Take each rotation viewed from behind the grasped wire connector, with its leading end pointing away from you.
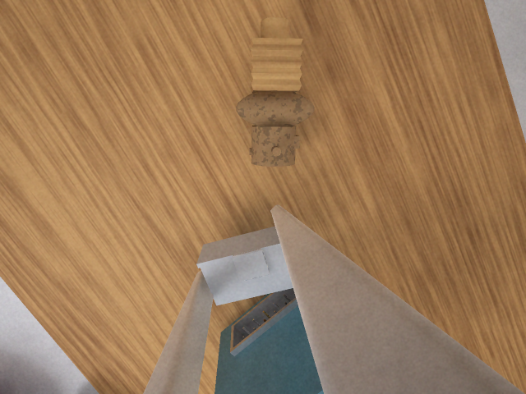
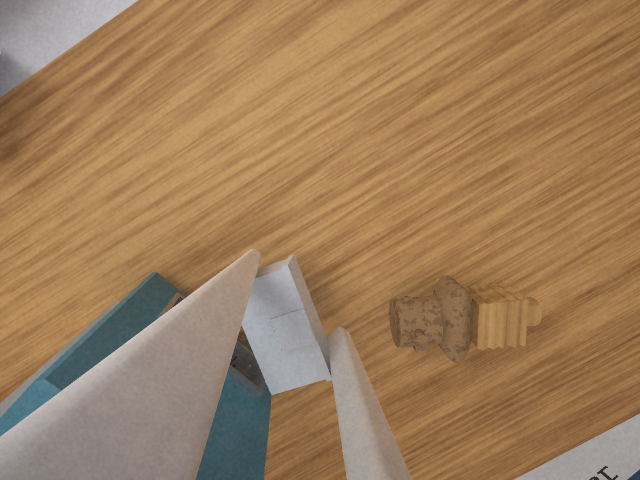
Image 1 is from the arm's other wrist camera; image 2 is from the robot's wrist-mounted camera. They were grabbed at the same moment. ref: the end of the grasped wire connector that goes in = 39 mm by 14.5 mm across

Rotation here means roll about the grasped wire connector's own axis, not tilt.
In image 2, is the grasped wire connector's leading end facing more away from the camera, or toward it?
Away

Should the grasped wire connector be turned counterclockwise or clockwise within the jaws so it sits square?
Counterclockwise
